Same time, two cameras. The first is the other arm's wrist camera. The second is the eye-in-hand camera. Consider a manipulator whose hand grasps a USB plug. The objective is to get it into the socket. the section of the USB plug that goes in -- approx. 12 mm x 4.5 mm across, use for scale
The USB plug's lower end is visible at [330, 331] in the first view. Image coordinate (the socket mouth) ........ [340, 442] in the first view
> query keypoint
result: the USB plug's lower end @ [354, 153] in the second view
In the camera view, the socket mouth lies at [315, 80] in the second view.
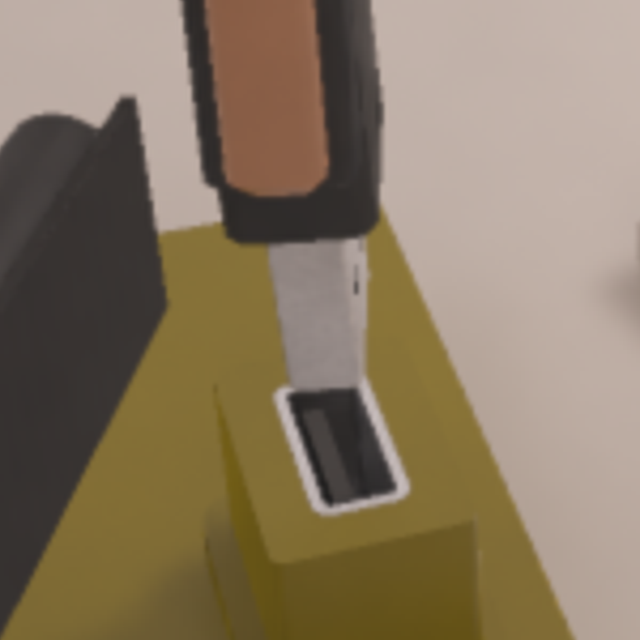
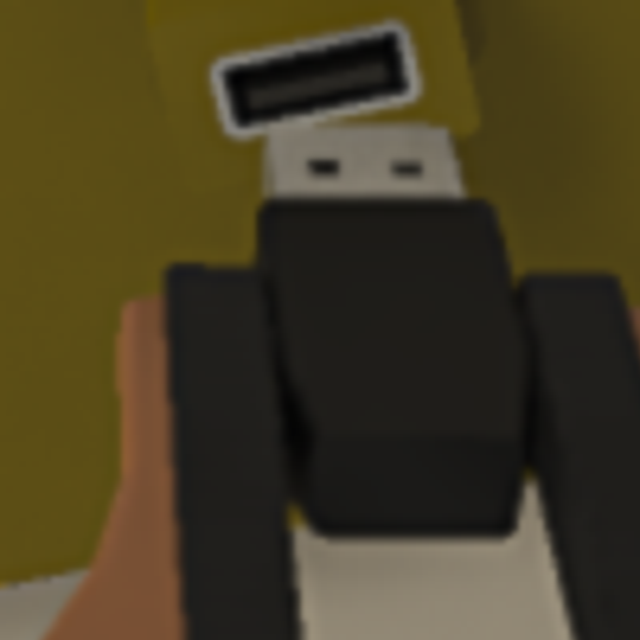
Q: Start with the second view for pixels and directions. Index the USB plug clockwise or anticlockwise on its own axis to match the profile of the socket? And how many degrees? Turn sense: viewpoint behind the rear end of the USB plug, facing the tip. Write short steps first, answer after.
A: Across its tip, its midline runs from [263, 151] to [446, 154]
Matched to the socket, that would run from [265, 172] to [444, 134]
So it's rolled about 15° clockwise
Final answer: 15 degrees anticlockwise

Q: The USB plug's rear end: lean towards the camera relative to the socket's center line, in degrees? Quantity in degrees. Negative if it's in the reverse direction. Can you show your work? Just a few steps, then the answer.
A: If it were straight, the USB plug would be seen about 29° from end-on
It's seen about 31° from end-on
Its rear end leans 31 - 29 = 2° further from the camera, so its tip points nearer to the camera
Final answer: -2

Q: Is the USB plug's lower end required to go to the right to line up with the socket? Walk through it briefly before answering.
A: Tip at [354, 153], socket at [315, 80]
Gap along the axis ≈ 10.6 mm
Pushed straight in, it lands at [341, 79]
Its miss has a component of 26.1 px to the right
Scale that way ≈ 14.6 px/mm
Offset = 26.1 / 14.6 = 1.8 mm
Final answer: No

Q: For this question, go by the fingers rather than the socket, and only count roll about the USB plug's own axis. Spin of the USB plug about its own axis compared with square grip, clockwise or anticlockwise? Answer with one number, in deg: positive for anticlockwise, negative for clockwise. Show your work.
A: Across its tip, its midline runs from [263, 151] to [446, 154]
Square in the fingers, that would run from [263, 151] to [446, 154]
So it's rolled about 0°
Final answer: 0

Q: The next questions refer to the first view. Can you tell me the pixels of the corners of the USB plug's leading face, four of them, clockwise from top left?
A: [298, 277], [368, 272], [363, 389], [289, 394]

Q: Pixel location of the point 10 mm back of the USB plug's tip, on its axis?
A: [311, 202]

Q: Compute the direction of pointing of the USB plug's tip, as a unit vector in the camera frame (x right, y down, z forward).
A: [-0.01, 0.80, 0.60]

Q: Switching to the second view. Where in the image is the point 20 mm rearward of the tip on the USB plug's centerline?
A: [386, 326]

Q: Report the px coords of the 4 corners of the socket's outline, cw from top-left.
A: [219, 68], [397, 30], [411, 92], [235, 129]

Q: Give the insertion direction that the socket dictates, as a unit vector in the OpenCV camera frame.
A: [0.00, -0.39, 0.92]

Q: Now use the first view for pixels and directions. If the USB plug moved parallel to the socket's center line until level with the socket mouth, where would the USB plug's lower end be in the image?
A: [342, 459]
